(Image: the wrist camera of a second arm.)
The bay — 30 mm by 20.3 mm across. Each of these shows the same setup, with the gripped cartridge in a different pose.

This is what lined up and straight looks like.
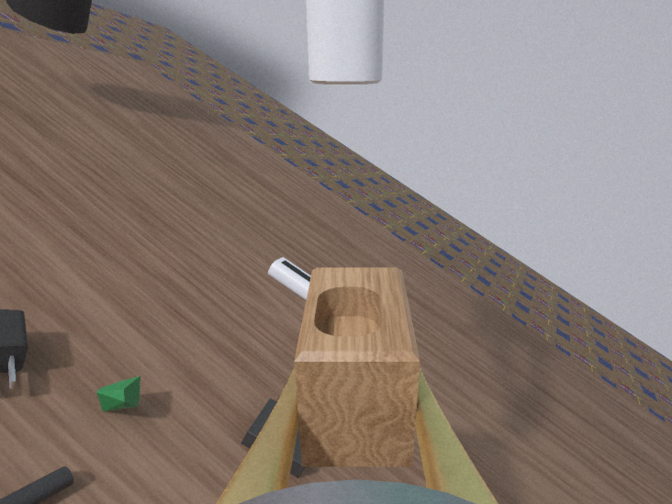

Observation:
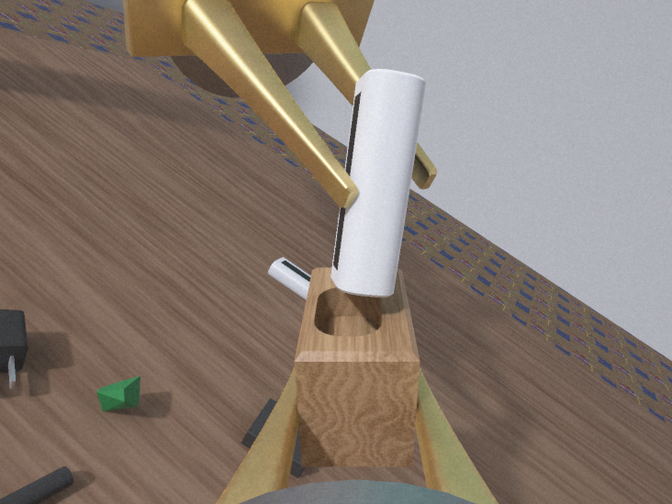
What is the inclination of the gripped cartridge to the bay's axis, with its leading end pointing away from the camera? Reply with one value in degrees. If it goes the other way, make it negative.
-15.7
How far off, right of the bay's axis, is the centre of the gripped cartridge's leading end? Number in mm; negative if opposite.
3.7
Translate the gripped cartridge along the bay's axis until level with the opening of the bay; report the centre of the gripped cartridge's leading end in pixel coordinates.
x=360, y=304

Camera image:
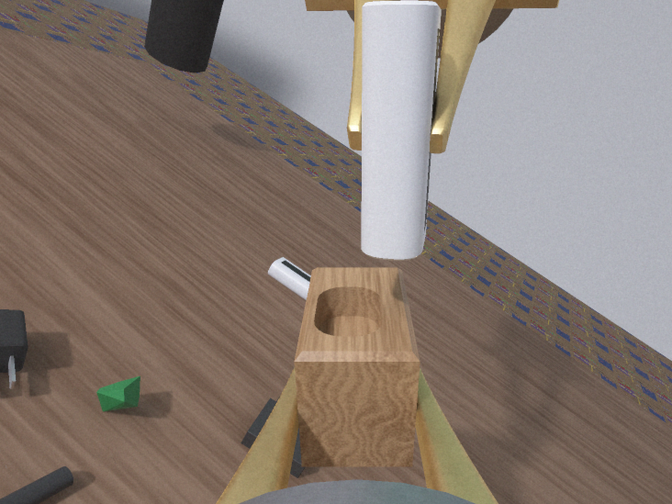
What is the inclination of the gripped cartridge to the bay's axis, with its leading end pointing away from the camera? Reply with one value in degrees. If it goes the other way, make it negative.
0.0
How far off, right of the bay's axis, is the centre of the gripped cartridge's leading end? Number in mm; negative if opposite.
13.5
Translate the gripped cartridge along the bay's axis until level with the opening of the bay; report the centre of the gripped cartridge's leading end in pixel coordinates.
x=392, y=305

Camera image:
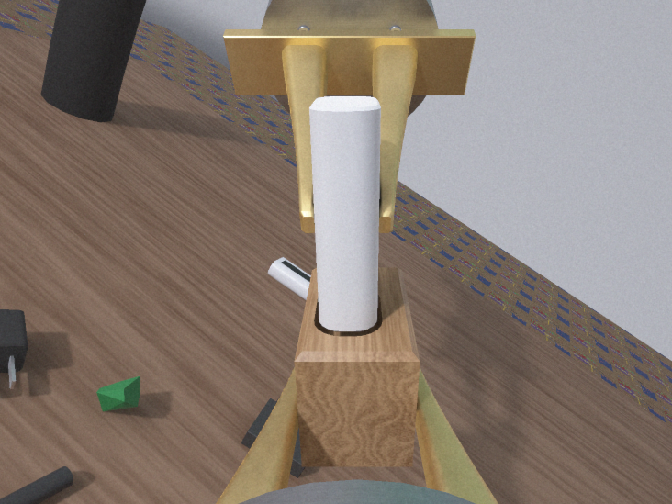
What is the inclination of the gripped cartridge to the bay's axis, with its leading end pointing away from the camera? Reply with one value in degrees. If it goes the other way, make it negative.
-0.1
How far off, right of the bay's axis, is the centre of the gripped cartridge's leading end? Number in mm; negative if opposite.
0.0
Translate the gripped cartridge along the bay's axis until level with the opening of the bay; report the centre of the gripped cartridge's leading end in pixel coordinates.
x=348, y=310

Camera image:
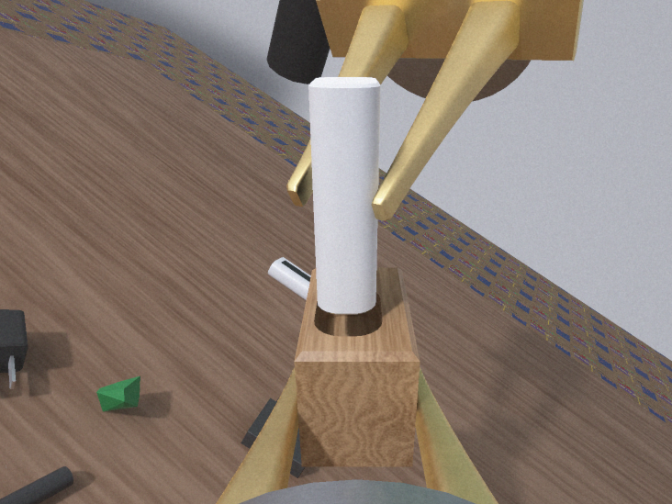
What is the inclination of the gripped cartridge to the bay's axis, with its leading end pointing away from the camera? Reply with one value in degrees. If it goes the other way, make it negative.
-0.1
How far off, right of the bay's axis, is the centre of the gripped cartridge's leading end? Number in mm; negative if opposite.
-0.4
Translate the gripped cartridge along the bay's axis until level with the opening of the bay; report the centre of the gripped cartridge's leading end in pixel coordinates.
x=347, y=307

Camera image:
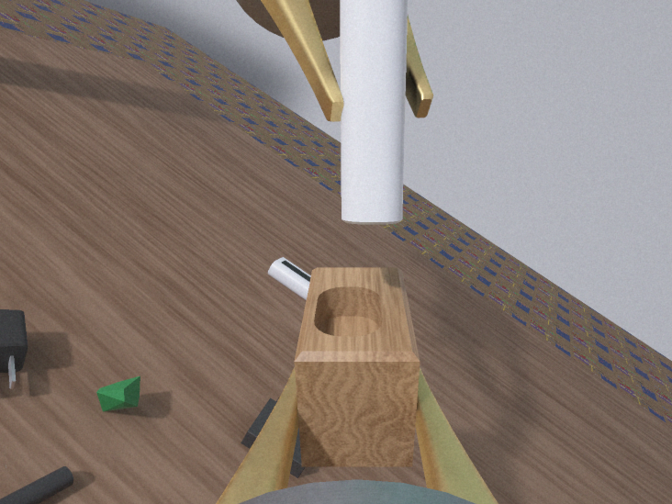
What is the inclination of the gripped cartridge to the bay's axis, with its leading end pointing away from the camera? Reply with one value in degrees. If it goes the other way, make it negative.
-12.2
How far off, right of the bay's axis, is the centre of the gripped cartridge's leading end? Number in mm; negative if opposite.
7.0
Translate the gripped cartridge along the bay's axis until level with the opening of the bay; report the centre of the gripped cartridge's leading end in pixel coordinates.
x=370, y=299

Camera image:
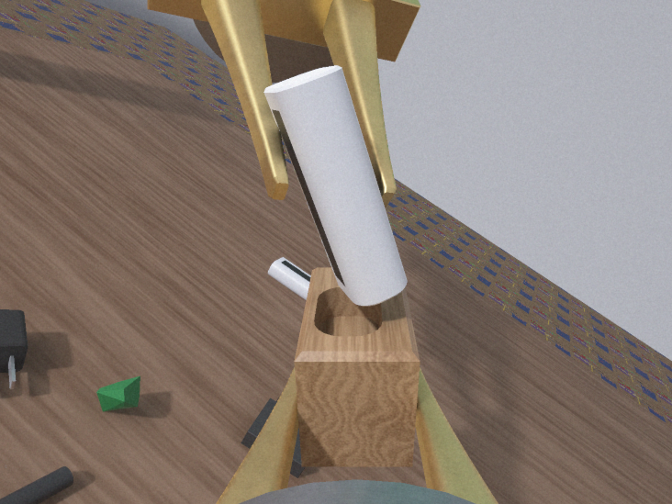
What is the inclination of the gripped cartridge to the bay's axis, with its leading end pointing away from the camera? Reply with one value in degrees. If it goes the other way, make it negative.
1.7
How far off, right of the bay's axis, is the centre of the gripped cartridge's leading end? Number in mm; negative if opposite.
7.0
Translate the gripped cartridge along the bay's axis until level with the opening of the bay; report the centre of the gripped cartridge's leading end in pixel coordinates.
x=371, y=308
